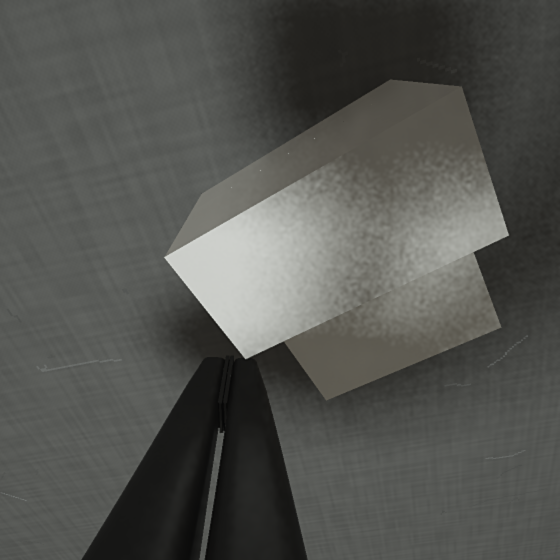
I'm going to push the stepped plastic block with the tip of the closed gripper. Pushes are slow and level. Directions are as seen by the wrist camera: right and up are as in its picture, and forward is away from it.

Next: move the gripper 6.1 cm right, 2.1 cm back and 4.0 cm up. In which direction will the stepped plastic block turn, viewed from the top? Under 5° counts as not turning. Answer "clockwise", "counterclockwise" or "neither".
neither

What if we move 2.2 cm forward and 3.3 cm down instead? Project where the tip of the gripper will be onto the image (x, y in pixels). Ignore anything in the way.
(238, 455)

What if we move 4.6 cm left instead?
(61, 369)
